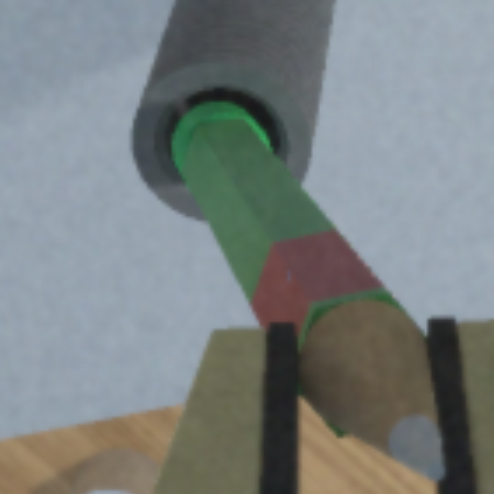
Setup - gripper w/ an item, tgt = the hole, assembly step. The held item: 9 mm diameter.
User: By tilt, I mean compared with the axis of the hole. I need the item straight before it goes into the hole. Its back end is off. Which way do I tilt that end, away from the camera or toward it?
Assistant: Away from the camera.
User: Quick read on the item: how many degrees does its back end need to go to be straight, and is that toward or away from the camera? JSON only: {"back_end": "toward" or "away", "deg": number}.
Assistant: {"back_end": "away", "deg": 21.7}
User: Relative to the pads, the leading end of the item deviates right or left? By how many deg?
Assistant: Left, 9.4°
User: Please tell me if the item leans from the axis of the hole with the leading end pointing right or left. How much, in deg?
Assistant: Left, 7.7°
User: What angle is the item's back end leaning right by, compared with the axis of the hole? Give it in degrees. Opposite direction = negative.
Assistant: 7.7
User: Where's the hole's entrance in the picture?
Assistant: (221, 144)
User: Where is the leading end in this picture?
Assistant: (215, 144)
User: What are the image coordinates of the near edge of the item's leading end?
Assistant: (222, 110)
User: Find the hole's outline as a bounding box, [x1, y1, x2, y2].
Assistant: [163, 92, 278, 195]
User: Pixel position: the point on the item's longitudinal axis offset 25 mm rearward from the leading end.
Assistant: (243, 186)
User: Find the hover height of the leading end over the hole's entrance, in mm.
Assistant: 2 mm
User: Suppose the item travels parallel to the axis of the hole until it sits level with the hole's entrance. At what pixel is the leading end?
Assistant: (217, 137)
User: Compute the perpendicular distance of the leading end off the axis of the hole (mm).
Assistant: 1 mm
